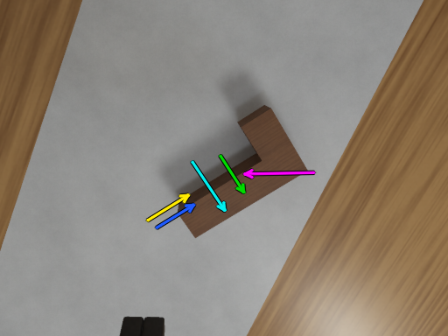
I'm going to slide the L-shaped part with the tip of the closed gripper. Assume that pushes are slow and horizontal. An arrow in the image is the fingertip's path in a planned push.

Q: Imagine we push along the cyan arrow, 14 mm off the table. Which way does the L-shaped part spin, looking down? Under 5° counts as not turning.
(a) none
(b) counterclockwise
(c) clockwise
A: b
